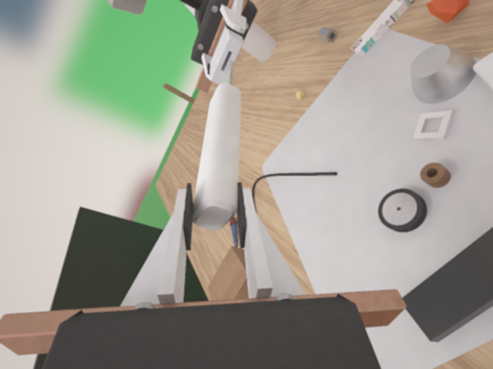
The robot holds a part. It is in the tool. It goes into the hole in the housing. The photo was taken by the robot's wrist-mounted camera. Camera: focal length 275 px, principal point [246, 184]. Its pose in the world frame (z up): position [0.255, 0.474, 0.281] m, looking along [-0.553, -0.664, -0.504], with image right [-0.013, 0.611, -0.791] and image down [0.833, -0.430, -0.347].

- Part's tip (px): [228, 64]
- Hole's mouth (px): [226, 61]
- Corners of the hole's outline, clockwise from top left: [228, 50], [232, 52], [223, 71], [220, 69]
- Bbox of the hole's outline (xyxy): [220, 50, 232, 71]
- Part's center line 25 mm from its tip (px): [227, 82]
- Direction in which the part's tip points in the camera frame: [0.01, -0.76, 0.65]
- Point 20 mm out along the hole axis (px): [227, 70]
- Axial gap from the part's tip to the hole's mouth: 7.7 mm
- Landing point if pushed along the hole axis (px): [228, 60]
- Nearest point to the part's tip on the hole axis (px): [226, 64]
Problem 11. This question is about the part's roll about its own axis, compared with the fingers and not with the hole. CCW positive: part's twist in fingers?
-24°
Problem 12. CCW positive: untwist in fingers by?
+24°
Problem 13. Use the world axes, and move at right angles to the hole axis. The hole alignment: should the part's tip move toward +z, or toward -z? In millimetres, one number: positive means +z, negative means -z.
0.9
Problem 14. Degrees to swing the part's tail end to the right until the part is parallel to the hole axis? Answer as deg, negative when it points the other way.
6
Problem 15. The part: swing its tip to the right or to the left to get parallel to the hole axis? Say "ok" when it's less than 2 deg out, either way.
Left
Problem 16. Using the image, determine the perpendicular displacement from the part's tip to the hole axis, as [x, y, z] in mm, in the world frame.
[0.3, -1.2, 0.9]
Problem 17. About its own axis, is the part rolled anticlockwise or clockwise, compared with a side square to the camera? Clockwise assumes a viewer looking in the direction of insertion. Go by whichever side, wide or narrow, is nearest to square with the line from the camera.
Clockwise
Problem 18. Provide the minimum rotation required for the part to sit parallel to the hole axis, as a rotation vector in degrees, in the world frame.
[-1, 0, 9]
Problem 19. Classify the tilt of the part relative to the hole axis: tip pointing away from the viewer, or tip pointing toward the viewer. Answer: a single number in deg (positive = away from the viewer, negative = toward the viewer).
-7
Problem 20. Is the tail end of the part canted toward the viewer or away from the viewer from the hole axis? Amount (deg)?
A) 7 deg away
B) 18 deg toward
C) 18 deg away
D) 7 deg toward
A
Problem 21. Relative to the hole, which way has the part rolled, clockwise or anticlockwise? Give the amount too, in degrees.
0 deg
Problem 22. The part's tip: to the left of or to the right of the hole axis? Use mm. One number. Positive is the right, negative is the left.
1.5
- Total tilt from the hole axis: 9 deg
